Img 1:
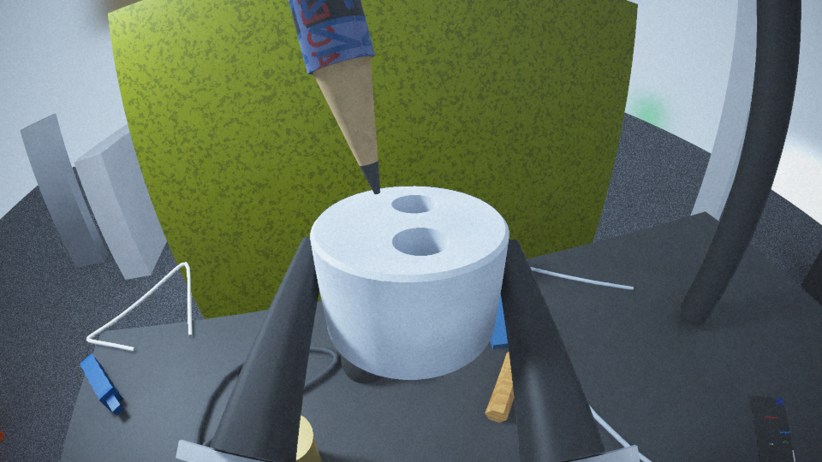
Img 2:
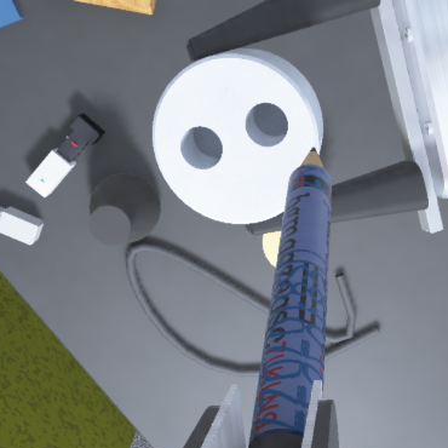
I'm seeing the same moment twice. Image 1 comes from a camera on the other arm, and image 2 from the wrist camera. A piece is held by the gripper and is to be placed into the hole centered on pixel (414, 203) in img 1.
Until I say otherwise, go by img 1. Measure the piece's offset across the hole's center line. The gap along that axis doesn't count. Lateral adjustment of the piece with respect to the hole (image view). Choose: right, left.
Right
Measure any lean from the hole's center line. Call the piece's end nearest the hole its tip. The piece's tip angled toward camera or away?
toward
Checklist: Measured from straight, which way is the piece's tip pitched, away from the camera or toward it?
The tip is pitched 3° toward the camera.
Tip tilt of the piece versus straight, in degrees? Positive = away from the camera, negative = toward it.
-3°
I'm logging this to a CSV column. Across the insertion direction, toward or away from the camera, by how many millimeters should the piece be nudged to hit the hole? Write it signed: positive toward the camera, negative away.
-39.3
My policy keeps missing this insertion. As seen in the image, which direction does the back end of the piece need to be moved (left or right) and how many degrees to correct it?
Right, 13 degrees
